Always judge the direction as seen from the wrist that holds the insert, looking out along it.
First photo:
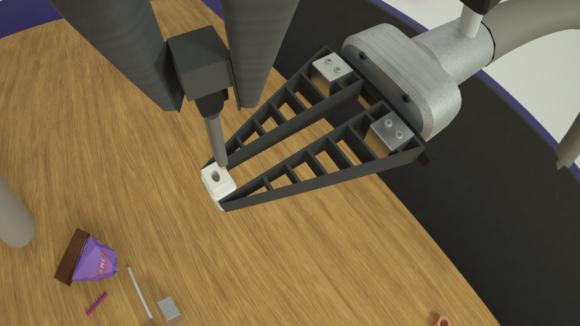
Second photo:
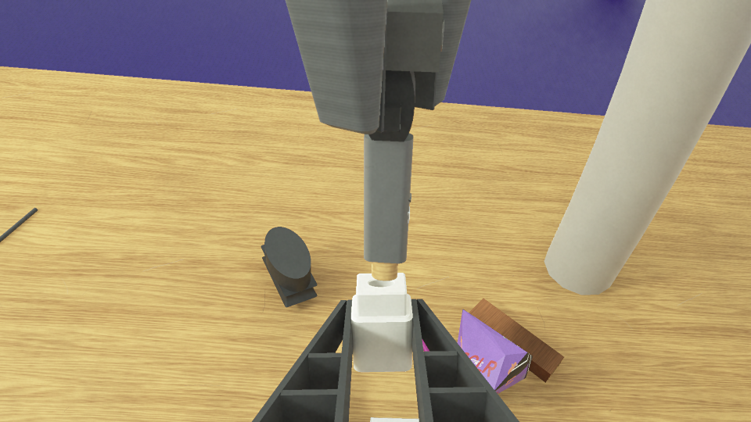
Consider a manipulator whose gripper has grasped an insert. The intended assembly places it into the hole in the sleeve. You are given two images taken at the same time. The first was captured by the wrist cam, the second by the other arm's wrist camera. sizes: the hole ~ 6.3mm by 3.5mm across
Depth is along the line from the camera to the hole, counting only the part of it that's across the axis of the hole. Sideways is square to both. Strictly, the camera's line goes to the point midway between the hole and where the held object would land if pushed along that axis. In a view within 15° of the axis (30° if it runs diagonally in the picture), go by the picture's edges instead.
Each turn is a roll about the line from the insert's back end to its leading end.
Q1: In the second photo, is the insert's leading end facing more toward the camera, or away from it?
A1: away
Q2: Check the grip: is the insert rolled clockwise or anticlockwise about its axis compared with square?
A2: anticlockwise
